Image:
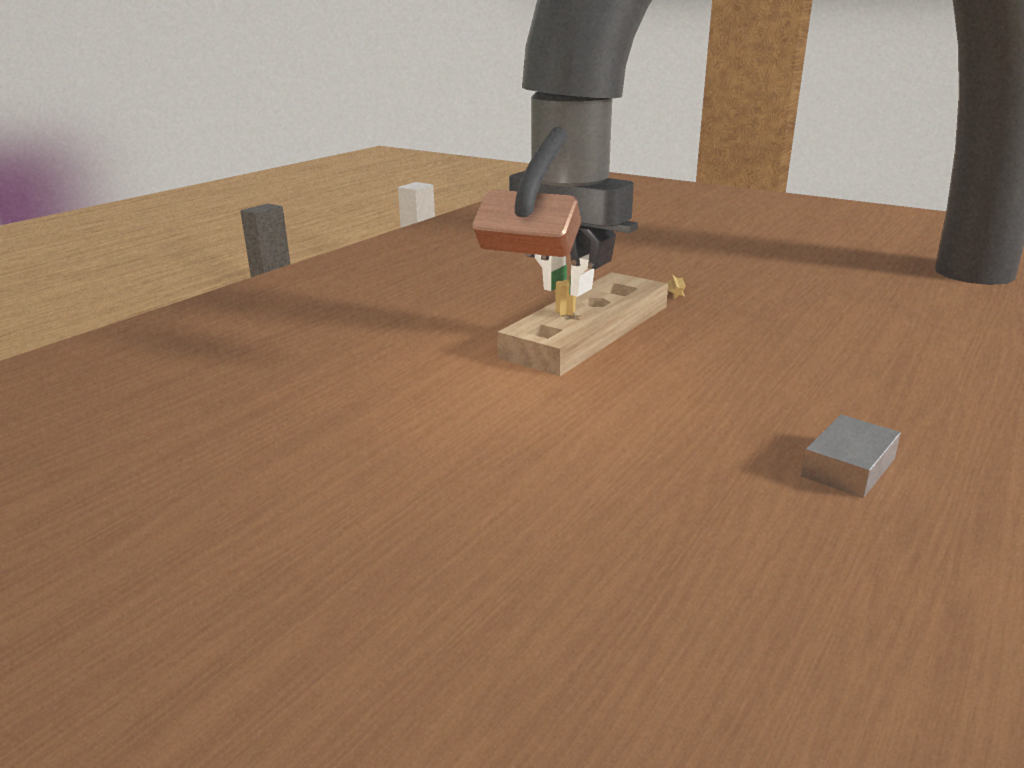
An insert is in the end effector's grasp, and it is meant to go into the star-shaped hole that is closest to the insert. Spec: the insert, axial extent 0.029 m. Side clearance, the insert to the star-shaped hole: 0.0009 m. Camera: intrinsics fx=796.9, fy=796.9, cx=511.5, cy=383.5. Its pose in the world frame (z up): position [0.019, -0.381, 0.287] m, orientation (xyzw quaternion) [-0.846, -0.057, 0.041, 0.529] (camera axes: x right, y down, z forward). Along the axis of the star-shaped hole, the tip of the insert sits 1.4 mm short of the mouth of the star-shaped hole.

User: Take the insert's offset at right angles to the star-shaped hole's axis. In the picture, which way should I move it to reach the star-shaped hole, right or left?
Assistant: right

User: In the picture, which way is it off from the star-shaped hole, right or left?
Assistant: left

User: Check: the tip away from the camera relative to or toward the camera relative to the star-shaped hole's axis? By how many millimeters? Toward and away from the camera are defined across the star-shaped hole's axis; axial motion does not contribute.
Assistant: Can't tell exactly from this view: probably between 0 mm and 11 mm away. I'd look again from closer, or from another side.

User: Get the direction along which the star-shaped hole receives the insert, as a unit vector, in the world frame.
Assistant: [0.00, 0.00, -1.00]

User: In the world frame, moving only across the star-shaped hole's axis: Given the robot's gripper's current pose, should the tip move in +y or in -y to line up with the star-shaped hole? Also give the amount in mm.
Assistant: Can't tell exactly from this view: probably between 5 mm -y and 5 mm +y. I'd look again from closer, or from another side.

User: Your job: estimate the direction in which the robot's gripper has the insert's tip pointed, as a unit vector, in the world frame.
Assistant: [-0.01, 0.00, -1.00]

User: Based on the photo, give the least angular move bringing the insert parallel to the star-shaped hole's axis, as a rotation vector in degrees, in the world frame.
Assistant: [0, 0, 0]

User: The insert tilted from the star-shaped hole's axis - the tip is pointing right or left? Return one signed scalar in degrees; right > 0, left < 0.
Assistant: 0
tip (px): [565, 313]
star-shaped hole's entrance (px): [571, 316]
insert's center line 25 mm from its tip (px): [566, 285]
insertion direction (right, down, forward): [0.01, 0.90, 0.44]
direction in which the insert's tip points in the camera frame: [0.00, 0.90, 0.44]
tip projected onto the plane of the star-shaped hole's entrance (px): [565, 315]
